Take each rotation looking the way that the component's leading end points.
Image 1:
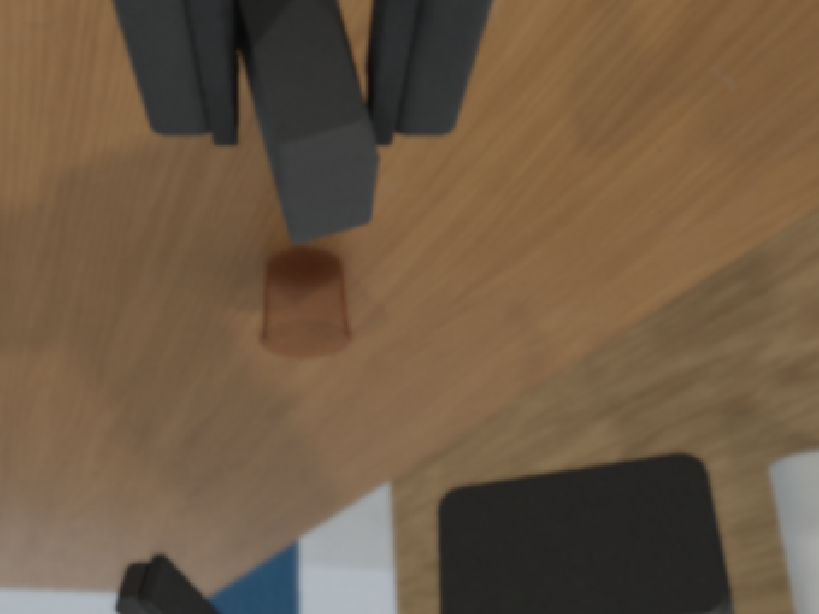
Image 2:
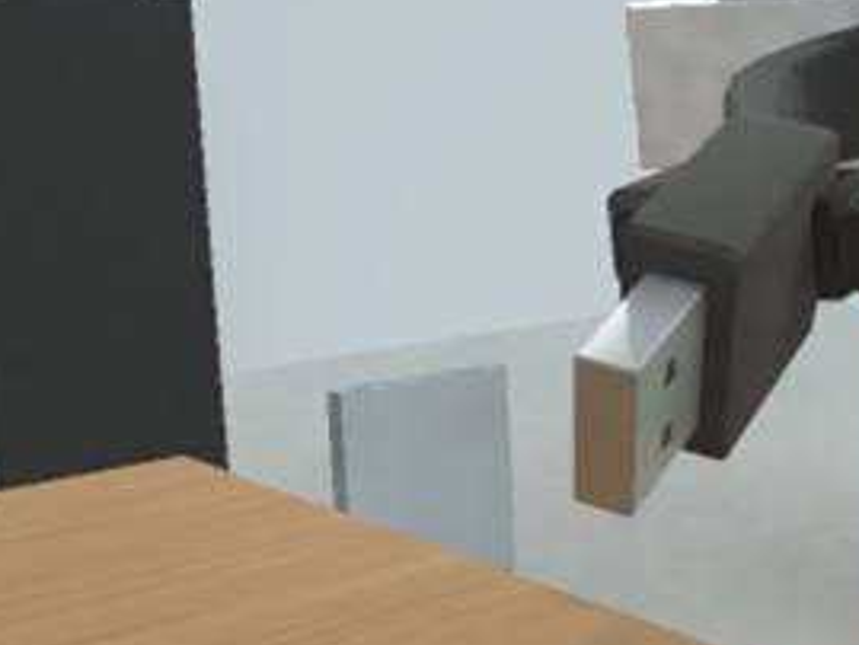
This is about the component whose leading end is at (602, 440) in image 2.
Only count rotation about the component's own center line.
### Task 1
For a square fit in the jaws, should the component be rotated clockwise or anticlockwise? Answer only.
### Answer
Clockwise

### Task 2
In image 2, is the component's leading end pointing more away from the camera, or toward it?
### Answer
Toward
